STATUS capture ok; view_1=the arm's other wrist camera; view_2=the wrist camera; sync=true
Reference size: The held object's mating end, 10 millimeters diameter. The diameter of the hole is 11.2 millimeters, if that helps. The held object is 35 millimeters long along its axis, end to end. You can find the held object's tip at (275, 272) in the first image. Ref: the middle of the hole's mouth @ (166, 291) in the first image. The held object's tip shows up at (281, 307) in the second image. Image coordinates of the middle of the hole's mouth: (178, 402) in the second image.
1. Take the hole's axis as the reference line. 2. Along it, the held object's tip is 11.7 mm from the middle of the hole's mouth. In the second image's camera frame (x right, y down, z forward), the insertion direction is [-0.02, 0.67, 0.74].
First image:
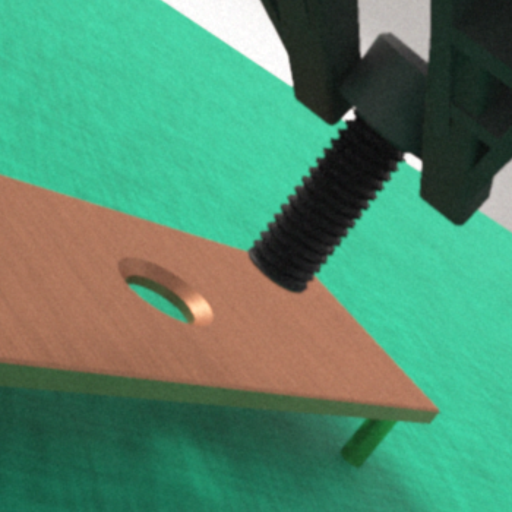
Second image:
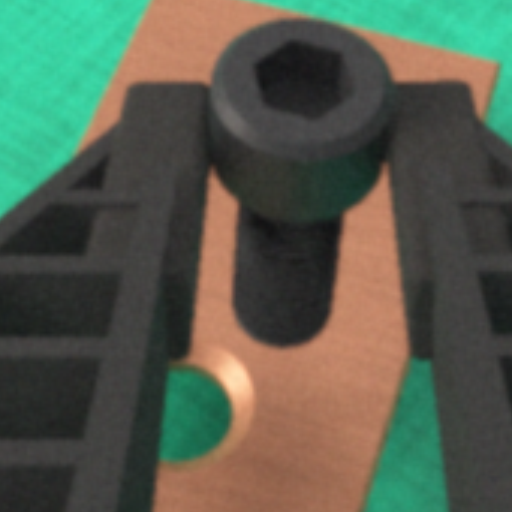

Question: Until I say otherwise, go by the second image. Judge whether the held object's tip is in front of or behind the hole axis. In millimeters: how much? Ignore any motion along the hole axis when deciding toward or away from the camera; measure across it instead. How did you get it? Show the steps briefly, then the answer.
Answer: The second image: lower end at (281, 307), hole at (178, 402)
The first image: lower end at (275, 272), hole at (166, 291)
Let g be the gap along the axis, d the offset away from the second image's camera, and s the offset to the right in the second image
s ≈ 10.2 mm
In the second image it looks 8.5 mm out along the axis: 0.5 g + 0.87 d - 0.05 s = 8.5
In the first image it looks 10.6 mm out along the axis: 0.93 g + 0.33 d - 0.15 s = 10.6
Solving: g = 11.8 mm, d = 3.6 mm
Answer: Behind, 3.6 mm
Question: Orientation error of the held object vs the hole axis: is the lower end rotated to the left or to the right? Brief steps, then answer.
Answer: Lower end at (281, 307)
30 mm back along its center line: (300, 114)
If it were straight, that would be at (288, 113)
The difference has a component of 11.9 px to the right
At about 11.77 px/mm, that's 11.9 / 11.77 = 1.0 mm
Its tail end leans asin(1.0 / 30) = 2° that way, so its lower end points to the left
Answer: Left
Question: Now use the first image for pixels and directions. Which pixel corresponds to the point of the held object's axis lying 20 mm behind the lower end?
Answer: (362, 158)
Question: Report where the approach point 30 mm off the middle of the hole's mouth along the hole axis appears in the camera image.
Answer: (284, 115)
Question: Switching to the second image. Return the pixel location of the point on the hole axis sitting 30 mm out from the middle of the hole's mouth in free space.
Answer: (170, 229)
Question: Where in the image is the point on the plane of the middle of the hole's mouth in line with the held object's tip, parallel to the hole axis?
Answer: (279, 370)
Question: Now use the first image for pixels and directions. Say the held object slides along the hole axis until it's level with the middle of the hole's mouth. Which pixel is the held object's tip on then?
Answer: (230, 335)
